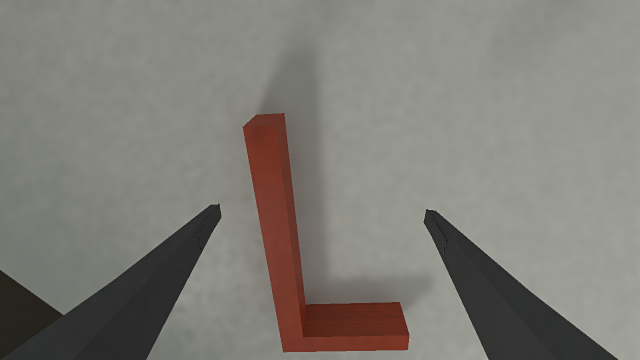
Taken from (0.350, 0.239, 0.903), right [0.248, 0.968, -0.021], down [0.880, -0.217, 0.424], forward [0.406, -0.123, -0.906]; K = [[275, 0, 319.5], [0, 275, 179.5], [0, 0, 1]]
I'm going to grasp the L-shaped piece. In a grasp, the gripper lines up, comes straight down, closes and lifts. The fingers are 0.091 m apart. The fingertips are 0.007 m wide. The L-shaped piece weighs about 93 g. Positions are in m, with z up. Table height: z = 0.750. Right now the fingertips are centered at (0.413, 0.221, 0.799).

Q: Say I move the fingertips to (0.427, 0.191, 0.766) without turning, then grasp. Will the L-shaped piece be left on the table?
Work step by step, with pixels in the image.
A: Open fingertips: (201, 211) and (355, 215)
Their height above the table: 0.016 m
Way in: clear.
The fingers overlap it by 0.011 m from their tips.
Width at the pads: 0.015 m
Once gripped, the pads press on it head-on.
Weight: about 93 g
Center of mass: (307, 274), 0.052 m horizontally from the middle of where it's gripped
The pads can hold that.
Answer: No.

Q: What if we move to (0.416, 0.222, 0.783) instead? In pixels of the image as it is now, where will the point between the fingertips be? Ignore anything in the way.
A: (325, 201)

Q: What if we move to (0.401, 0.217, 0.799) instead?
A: (306, 192)

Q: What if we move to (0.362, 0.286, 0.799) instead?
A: (469, 52)
